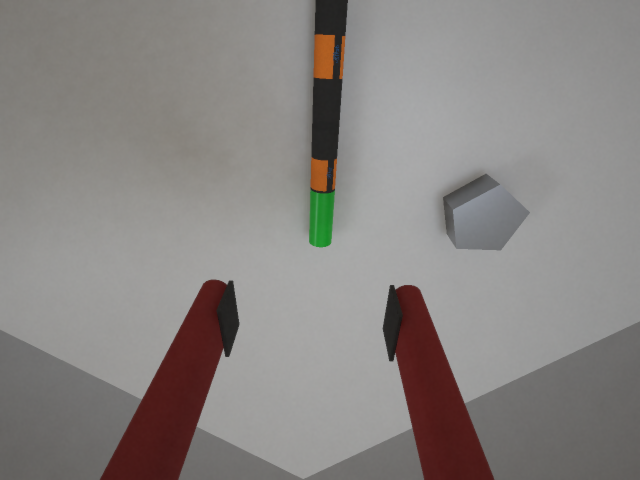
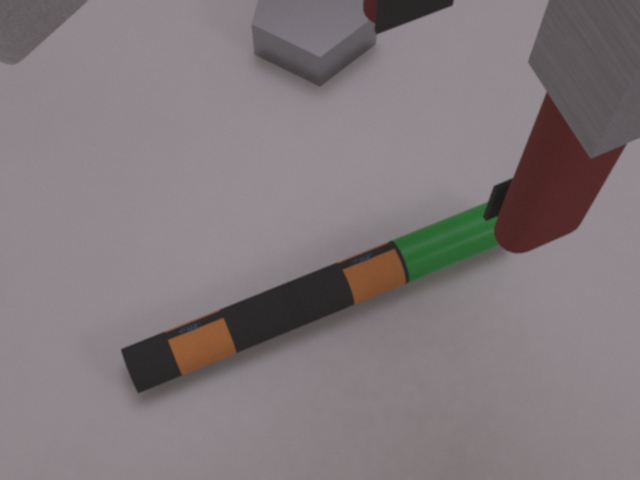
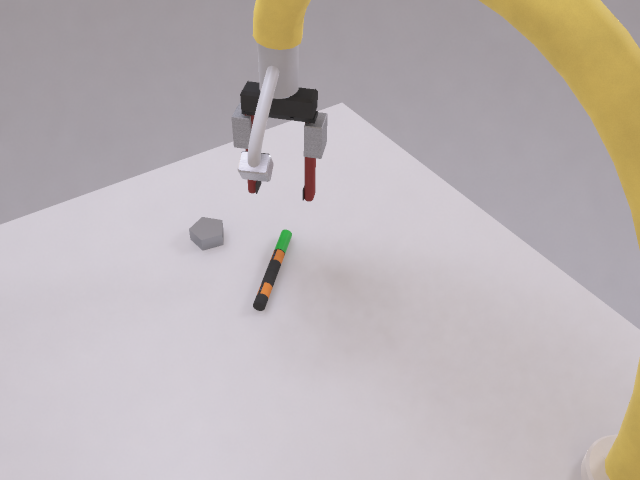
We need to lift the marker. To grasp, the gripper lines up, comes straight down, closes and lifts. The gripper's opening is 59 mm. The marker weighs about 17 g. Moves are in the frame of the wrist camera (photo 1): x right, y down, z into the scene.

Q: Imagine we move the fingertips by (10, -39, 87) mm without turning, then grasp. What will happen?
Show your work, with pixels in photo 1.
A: Open fingertips: (285, 219) and (374, 222)
Their height above the table: 14 mm
Way in: clear.
The fingers overlap it by 2 mm from their tips.
They meet a corner or a slope.
That's too steep for friction to hold.
Answer: It slips out as the fingers close.

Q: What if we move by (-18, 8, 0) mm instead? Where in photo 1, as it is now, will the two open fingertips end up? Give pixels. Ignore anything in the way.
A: (190, 322) and (339, 326)

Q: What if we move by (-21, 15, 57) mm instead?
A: (226, 310) and (329, 313)
